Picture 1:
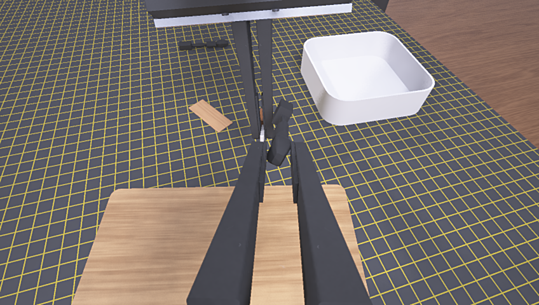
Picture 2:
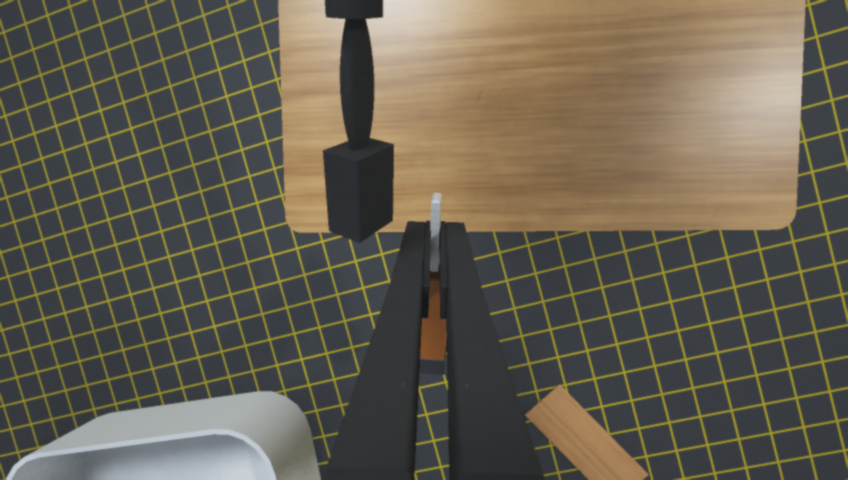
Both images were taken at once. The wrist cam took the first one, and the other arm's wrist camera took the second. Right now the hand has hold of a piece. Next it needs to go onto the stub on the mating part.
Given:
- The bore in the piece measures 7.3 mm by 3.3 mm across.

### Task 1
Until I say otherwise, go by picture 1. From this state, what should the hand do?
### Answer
Tilt the piece's rear end 2.6° right, pivoting on its leading end. Turn it 25.6° counterclockwise, as seen from its rear end. Shift the piece 15.2 mm left and 28.2 mm to the far side. Then guide it straight on.
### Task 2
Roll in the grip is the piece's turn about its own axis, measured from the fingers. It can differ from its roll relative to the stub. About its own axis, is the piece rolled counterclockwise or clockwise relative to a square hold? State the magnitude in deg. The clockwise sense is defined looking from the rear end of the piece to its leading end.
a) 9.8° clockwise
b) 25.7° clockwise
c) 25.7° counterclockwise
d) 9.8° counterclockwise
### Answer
b
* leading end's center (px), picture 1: [283, 109]
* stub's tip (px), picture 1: [261, 139]
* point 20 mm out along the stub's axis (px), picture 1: [260, 150]
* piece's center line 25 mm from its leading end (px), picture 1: [281, 119]
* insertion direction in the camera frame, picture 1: [0.03, -0.46, 0.89]
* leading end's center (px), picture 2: [361, 226]
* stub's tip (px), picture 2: [436, 196]
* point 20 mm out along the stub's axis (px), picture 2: [438, 130]
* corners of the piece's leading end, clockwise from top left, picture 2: [327, 231], [363, 210], [394, 221], [359, 244]
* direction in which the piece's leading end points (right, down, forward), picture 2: [-0.05, 0.85, 0.52]
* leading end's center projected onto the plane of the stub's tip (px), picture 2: [362, 236]
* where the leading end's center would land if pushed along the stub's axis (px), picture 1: [283, 107]
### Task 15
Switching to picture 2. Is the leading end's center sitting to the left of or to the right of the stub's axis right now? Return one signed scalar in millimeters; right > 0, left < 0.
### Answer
-20.6
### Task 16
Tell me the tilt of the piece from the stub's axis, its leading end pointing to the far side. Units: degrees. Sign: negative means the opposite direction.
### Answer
1.8
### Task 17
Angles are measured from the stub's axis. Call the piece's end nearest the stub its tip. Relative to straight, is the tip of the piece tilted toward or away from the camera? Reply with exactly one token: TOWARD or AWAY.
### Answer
AWAY
